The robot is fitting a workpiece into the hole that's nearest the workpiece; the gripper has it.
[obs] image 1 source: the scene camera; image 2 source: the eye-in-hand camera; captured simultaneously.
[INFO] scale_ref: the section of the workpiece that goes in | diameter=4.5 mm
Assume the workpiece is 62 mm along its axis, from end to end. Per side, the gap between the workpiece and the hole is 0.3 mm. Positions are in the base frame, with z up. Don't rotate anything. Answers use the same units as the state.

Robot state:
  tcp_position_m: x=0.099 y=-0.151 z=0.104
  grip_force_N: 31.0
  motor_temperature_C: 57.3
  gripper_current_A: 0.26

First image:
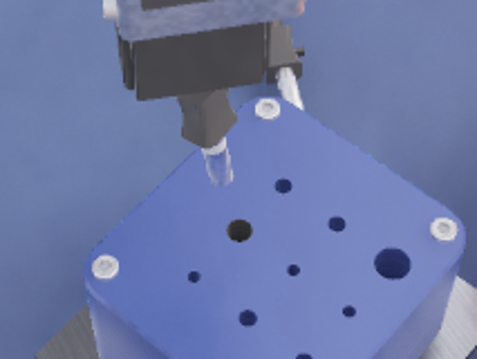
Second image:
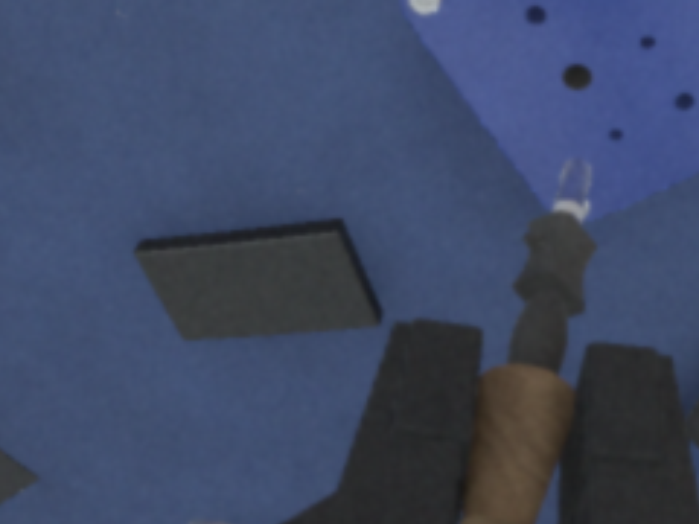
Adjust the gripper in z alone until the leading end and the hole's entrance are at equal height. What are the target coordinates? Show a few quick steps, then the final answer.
Now at x=0.099 y=-0.151 z=0.104
Move by x=0.000 y=0.000 z=-0.022
x: 0.099 + 0.000 = 0.099
y: -0.151 + 0.000 = -0.151
z: 0.104 - 0.022 = 0.082
So: x=0.099 y=-0.151 z=0.082

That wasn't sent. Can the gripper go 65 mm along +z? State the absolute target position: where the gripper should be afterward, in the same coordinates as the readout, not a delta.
x=0.099 y=-0.151 z=0.169

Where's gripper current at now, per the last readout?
0.26 A
